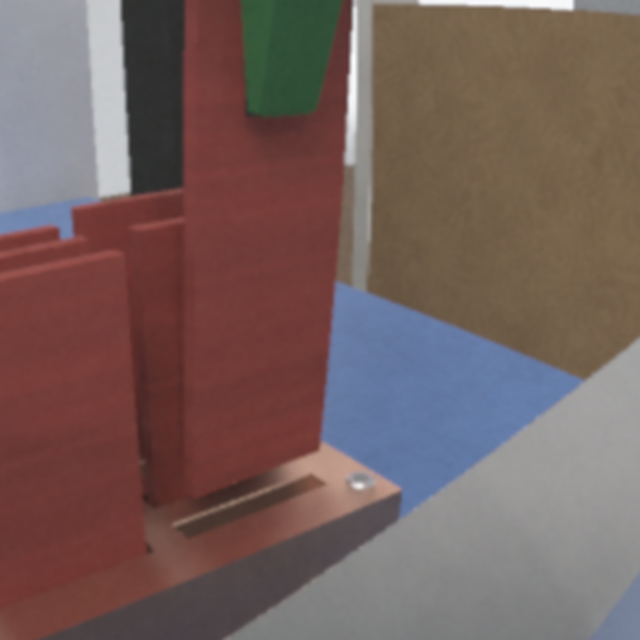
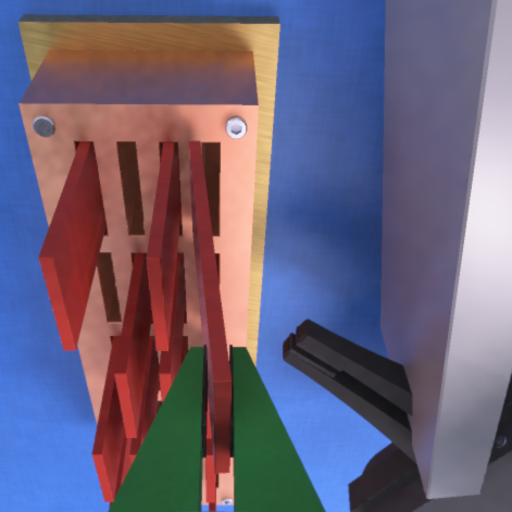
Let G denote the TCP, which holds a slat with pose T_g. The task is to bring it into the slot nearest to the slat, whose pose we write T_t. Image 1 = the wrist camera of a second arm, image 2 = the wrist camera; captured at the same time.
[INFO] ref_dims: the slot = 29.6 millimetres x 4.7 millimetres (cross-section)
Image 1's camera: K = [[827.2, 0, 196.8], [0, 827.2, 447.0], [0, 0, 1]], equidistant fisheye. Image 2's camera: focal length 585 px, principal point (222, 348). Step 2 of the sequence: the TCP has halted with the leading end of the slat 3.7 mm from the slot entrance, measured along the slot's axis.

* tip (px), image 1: (254, 470)
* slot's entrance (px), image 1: (252, 503)
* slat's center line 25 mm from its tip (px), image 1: (261, 343)
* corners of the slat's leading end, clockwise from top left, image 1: (184, 490), (309, 444), (319, 451), (193, 499)
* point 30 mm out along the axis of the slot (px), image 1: (251, 343)
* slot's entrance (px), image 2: (211, 192)
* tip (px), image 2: (196, 188)
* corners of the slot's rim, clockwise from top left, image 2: (201, 142), (219, 143), (219, 236), (203, 236)
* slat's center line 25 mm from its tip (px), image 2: (202, 243)
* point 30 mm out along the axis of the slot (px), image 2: (209, 257)
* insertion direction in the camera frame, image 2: [0.00, -0.72, 0.70]
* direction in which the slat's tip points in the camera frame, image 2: [-0.09, -0.72, 0.69]
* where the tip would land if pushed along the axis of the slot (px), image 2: (196, 181)
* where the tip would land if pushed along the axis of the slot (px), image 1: (254, 488)

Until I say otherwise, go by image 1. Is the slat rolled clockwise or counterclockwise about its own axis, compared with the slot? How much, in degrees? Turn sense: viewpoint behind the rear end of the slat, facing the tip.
0°

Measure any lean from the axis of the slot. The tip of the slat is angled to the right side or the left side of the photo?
It is angled to the left side.

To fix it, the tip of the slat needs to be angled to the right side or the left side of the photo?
It needs to be angled to the right side.

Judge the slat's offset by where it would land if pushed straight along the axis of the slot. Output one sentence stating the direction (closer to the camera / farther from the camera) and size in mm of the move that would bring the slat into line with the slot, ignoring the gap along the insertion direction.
Move it 5.2 mm closer to the camera.

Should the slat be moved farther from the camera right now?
No

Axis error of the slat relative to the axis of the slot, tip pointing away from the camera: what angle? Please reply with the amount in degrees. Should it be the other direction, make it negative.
4

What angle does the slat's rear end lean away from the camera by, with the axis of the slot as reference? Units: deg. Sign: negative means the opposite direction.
-4
